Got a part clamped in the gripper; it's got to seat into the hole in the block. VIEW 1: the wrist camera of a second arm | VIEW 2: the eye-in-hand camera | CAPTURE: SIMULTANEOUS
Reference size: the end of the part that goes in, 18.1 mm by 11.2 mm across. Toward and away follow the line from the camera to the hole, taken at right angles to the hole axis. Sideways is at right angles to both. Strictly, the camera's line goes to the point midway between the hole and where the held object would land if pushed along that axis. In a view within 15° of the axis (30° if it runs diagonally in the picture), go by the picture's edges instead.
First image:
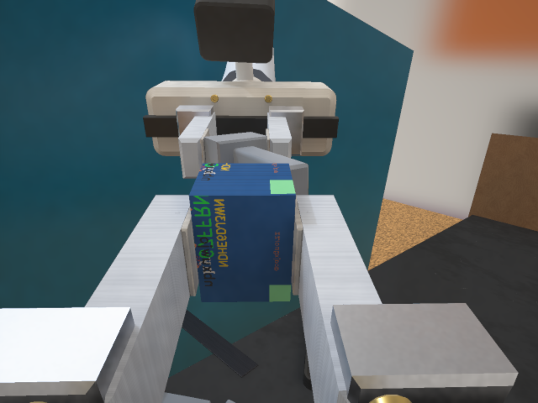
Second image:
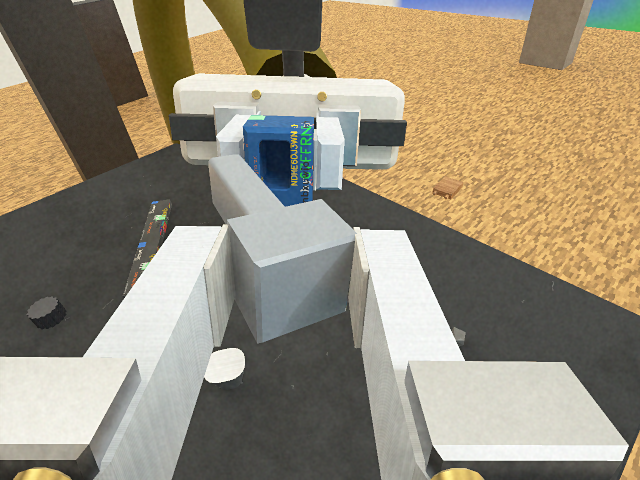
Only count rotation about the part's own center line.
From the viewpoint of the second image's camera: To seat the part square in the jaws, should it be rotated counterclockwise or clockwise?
Counterclockwise
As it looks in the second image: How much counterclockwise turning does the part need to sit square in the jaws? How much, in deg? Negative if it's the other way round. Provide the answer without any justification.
2
